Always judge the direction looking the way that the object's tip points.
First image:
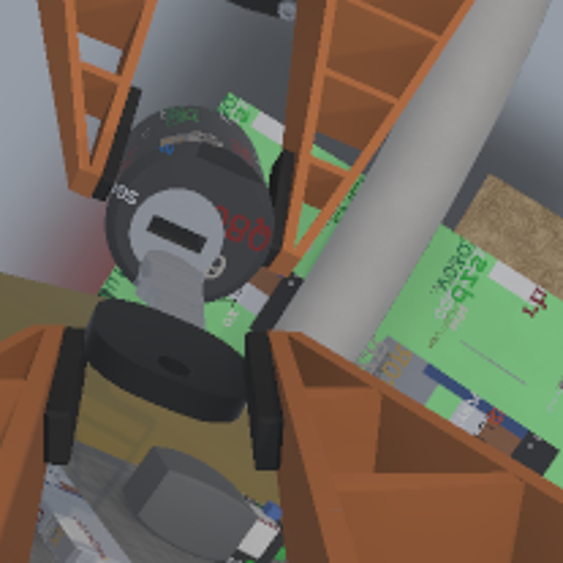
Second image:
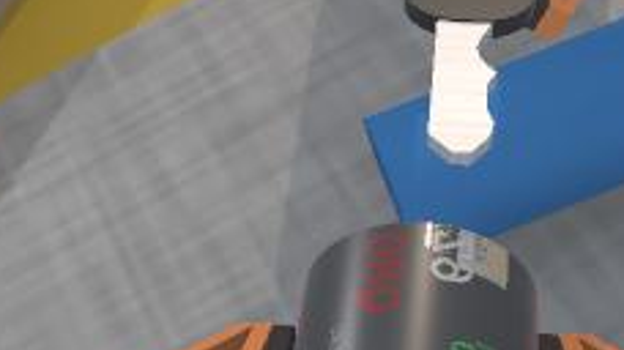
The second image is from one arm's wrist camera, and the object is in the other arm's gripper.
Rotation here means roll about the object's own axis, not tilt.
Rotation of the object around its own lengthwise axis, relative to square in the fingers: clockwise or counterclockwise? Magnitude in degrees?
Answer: clockwise, 22 degrees

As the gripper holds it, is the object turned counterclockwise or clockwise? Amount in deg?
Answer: clockwise, 22 degrees
